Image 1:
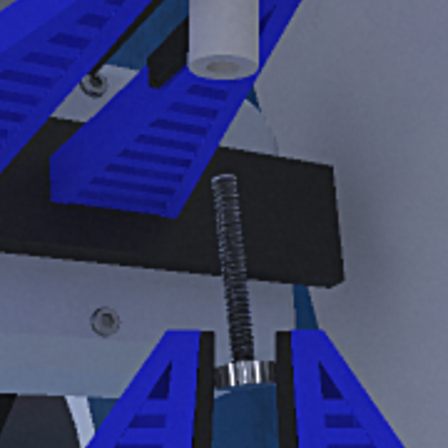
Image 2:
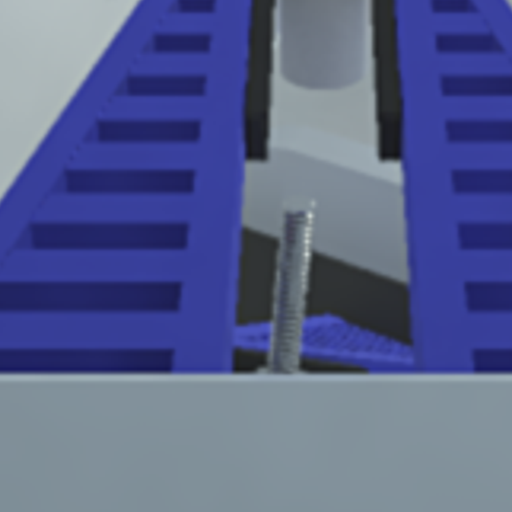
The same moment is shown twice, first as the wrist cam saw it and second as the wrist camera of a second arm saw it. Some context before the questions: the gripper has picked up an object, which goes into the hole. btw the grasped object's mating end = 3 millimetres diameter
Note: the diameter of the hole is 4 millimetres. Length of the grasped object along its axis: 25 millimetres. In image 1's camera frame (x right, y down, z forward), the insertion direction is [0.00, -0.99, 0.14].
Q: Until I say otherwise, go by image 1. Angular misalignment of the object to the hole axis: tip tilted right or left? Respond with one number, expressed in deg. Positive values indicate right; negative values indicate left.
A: -6.2
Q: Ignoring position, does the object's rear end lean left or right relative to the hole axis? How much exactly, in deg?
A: 6.2 degrees right
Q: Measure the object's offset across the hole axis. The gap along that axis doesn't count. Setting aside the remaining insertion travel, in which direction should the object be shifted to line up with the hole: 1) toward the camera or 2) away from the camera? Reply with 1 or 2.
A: 1
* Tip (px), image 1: (223, 177)
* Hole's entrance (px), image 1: (223, 67)
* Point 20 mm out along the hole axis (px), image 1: (222, 238)
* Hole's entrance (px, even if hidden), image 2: (323, 69)
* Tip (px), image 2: (299, 203)
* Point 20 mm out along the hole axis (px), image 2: (323, 255)
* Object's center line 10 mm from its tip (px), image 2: (290, 290)
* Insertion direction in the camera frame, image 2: [0.00, -0.94, -0.35]
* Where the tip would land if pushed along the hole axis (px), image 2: (298, 88)
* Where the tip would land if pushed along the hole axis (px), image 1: (224, 80)
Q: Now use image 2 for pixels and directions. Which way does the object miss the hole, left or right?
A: left
